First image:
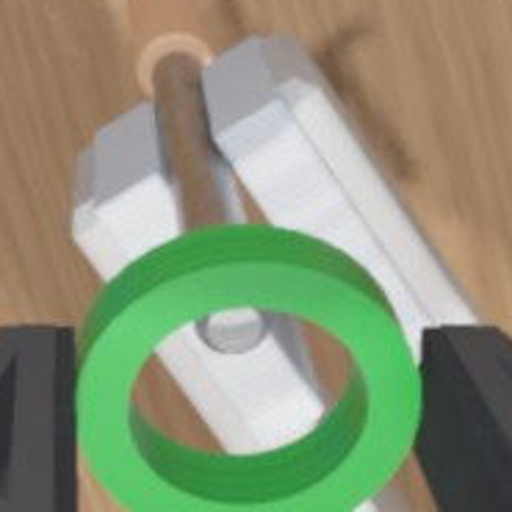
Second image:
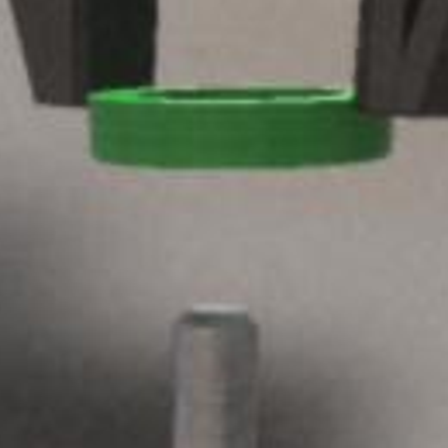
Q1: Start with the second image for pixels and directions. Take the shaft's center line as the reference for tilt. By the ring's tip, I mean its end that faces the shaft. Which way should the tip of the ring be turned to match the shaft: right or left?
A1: Left
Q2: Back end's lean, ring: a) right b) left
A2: b
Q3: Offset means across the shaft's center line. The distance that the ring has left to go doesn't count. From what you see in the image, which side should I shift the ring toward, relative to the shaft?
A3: The left
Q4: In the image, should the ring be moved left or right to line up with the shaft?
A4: Left
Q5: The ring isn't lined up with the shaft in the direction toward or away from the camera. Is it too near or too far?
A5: Too far
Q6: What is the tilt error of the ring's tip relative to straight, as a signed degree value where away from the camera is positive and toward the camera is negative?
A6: +3°
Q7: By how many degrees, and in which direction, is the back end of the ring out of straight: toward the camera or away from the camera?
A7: 3°, toward the camera
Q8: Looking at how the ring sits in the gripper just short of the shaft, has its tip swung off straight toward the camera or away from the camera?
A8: Its tip has swung 3° away from the camera.
